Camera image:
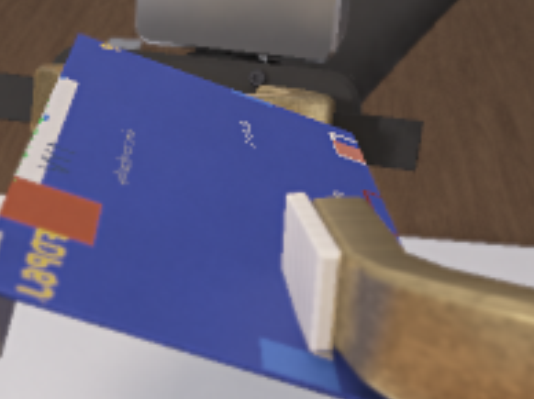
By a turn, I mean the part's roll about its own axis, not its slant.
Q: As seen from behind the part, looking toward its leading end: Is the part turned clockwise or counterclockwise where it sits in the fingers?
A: Clockwise
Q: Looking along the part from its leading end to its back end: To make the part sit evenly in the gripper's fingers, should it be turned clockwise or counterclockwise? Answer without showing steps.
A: Clockwise
